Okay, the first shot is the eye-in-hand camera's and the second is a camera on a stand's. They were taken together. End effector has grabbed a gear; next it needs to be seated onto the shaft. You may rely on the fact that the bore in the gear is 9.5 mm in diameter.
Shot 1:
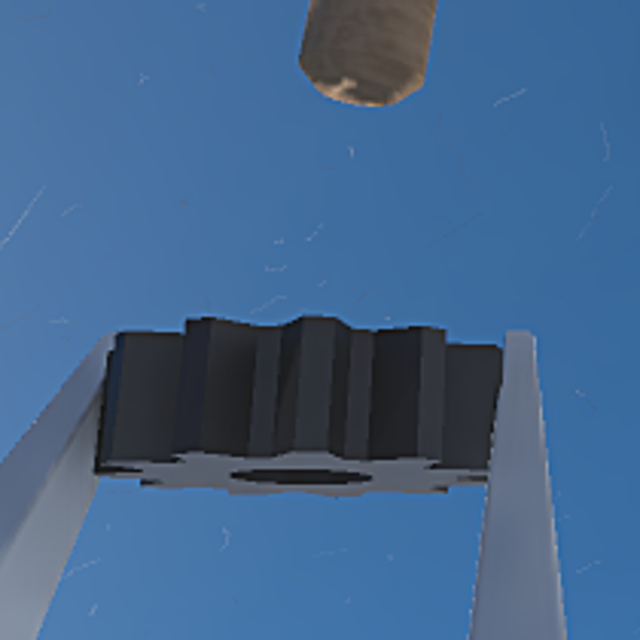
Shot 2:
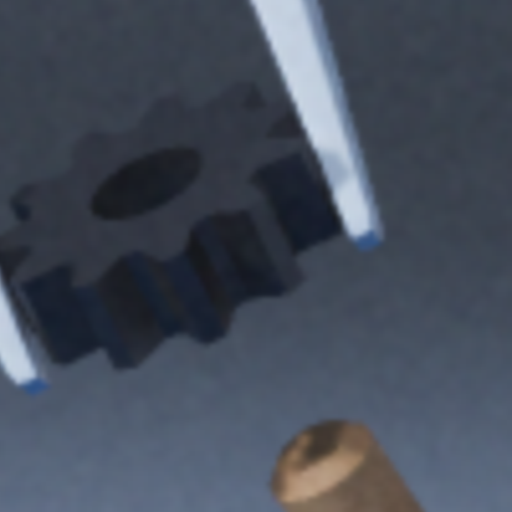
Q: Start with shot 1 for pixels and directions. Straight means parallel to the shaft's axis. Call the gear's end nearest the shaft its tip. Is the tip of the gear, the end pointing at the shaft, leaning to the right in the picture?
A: No
